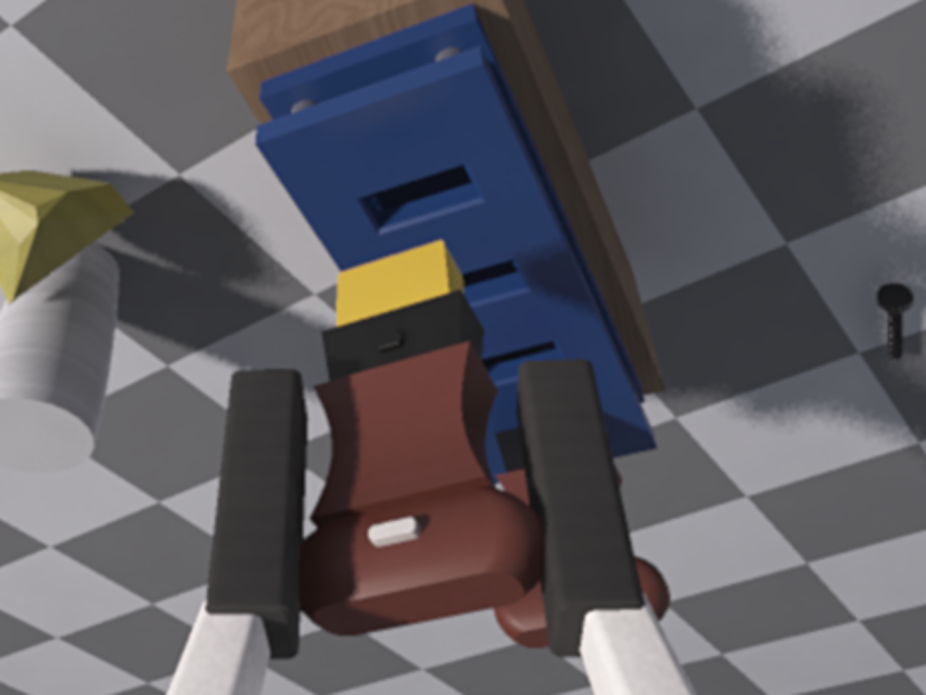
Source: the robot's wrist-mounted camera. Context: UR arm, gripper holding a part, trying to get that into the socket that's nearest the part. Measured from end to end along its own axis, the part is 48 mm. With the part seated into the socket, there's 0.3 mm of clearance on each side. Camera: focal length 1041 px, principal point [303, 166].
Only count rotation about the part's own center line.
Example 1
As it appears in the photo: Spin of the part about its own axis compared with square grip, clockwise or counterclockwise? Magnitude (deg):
counterclockwise, 21°
